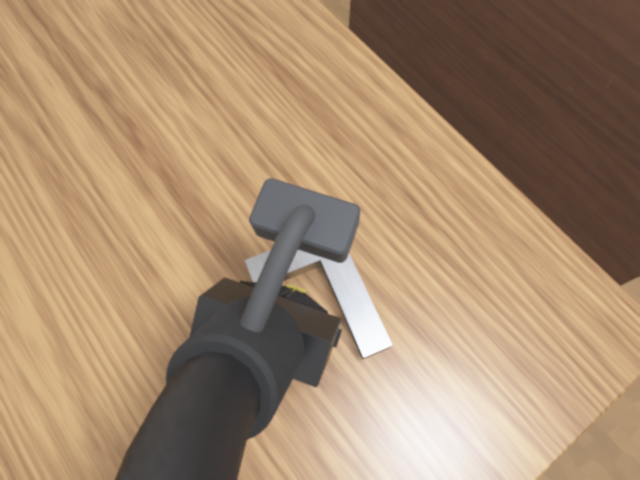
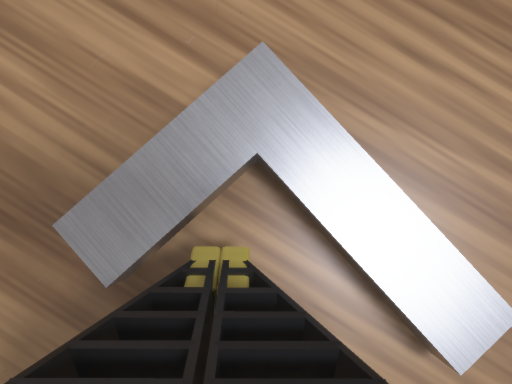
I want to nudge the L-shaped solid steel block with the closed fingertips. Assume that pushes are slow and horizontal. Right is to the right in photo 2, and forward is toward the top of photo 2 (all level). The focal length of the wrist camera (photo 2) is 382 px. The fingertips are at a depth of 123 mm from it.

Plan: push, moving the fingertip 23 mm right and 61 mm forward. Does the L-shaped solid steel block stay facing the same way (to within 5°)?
No.

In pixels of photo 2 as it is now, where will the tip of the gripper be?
[291, 76]

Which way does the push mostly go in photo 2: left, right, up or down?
up

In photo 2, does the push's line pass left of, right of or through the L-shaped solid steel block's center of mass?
Left of it

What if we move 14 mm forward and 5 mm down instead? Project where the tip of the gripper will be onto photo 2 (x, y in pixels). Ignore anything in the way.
[223, 215]
